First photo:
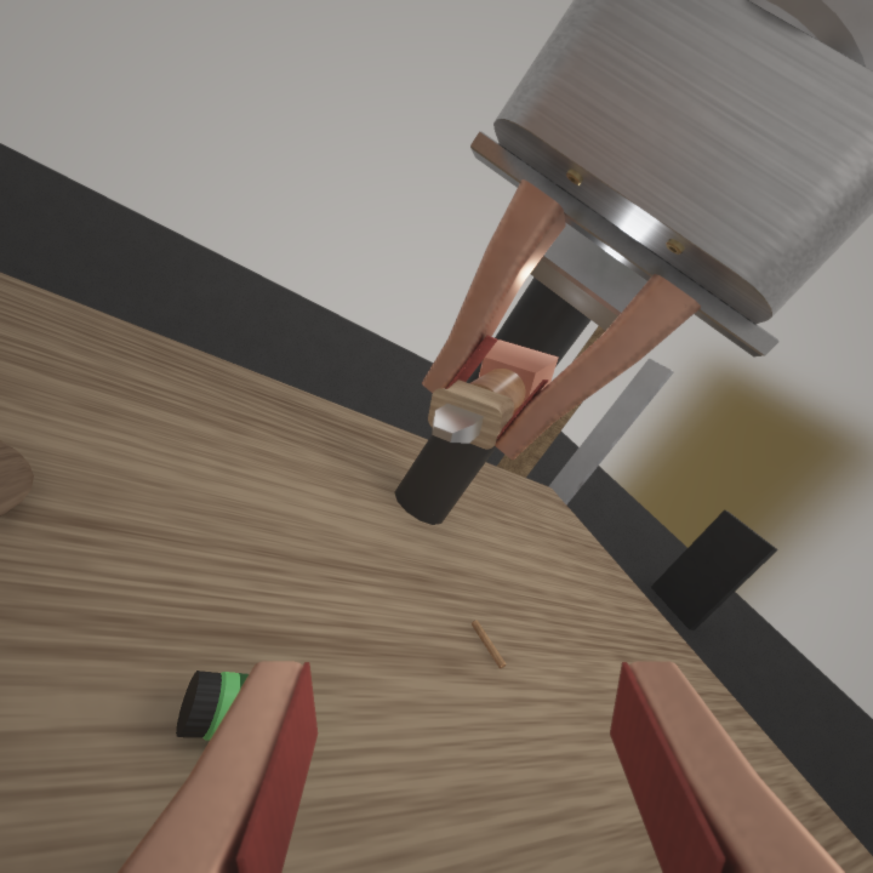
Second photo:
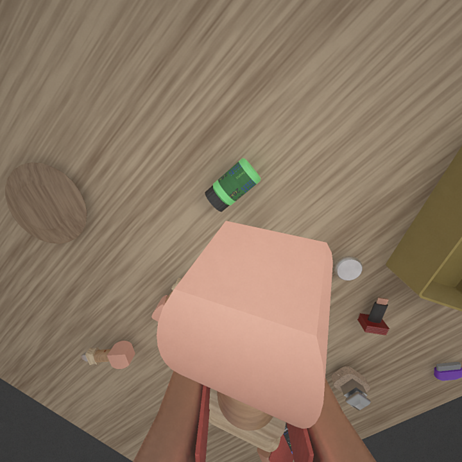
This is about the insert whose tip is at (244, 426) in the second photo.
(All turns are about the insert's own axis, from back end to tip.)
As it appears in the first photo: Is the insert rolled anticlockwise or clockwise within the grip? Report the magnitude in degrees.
Anticlockwise, 21°
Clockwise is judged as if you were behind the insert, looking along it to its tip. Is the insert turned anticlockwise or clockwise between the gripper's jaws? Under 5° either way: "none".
Clockwise
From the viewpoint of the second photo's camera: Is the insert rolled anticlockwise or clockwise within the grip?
Clockwise
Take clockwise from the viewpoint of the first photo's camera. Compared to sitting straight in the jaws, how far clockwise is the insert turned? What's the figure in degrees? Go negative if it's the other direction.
-21
